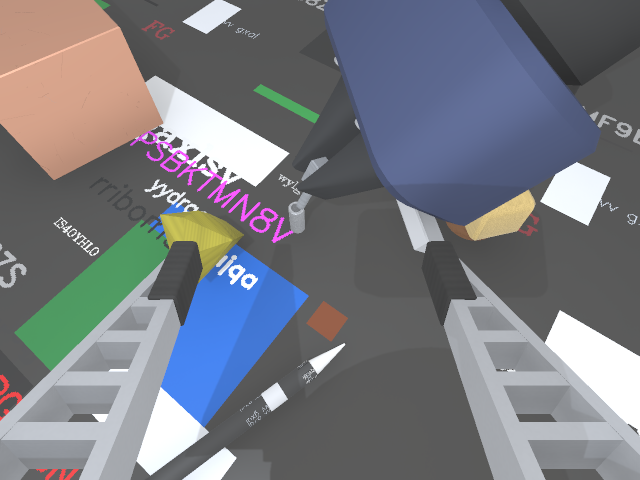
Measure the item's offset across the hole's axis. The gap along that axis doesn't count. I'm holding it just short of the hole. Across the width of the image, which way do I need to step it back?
To the left.
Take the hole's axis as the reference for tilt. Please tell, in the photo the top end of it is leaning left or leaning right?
right
